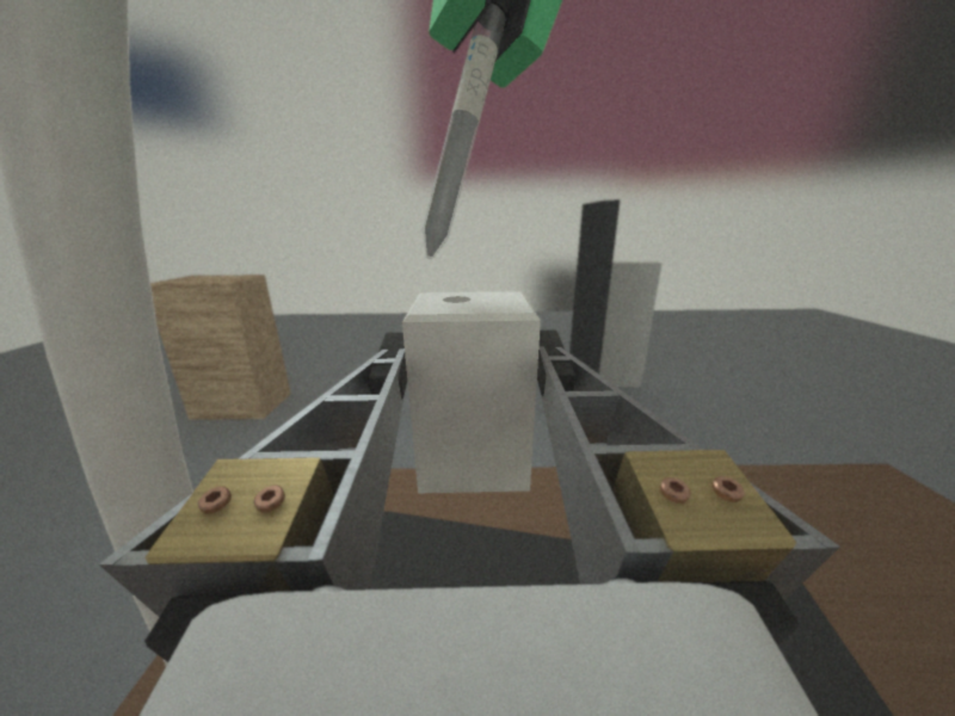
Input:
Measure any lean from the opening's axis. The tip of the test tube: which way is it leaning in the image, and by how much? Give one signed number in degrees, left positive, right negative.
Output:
17°

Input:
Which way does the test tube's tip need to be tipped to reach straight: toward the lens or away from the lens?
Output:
Away from the lens, by 19°.

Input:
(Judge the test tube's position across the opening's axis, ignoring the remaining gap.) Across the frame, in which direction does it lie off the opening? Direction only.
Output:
left

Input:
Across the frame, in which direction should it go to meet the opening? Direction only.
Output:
right
